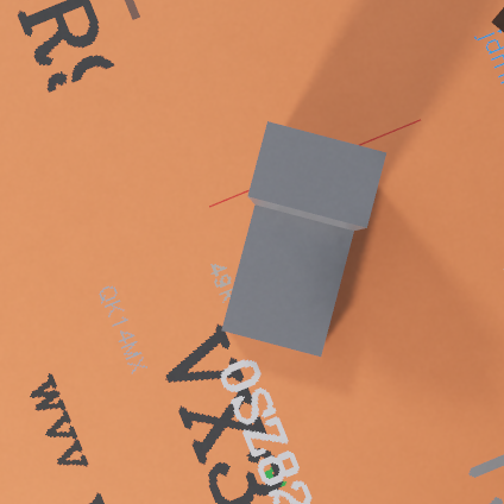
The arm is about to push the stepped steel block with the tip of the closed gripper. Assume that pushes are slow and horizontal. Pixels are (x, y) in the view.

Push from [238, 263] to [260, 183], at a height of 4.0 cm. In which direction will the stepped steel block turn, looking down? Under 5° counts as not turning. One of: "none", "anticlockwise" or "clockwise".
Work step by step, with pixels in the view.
In the view, it goes mostly up.
The center of mass is at [304, 216].
The push's line passes left of the center of mass.
Pushing up, left of the center of mass, turns it clockwise.
Answer: clockwise
